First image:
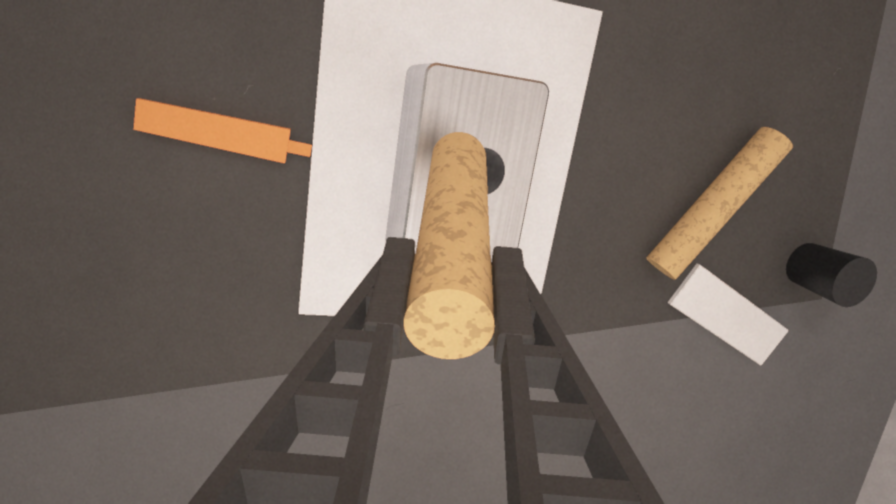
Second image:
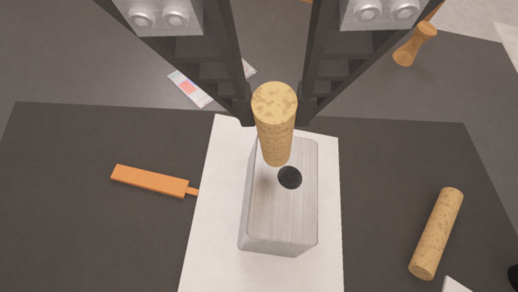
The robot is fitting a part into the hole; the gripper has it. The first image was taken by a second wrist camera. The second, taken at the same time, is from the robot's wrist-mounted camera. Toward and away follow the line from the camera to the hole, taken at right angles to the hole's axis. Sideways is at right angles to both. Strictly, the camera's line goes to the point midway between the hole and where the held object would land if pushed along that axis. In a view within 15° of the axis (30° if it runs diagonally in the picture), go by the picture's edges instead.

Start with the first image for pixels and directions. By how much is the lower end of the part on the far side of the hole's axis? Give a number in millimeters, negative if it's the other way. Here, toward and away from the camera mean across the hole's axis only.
-18.1
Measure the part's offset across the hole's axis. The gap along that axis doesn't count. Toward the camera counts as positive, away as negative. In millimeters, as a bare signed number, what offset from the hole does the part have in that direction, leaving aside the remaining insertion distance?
18.1
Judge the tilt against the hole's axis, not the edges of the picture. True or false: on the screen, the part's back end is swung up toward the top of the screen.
False
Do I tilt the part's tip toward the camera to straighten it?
Yes.
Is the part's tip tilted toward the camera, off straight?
No.
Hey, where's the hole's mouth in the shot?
[482, 172]
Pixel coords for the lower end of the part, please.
[458, 157]
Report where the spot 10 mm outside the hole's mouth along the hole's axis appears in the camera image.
[489, 176]
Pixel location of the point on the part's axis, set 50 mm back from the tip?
[455, 223]
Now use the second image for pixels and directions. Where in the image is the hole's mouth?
[289, 177]
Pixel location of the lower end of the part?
[276, 153]
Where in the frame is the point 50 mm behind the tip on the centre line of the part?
[275, 133]
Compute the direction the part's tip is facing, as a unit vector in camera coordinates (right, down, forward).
[0.06, 0.26, 0.96]
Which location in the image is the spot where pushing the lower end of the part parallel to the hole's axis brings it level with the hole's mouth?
[270, 165]
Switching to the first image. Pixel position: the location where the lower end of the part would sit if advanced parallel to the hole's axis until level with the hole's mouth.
[446, 150]
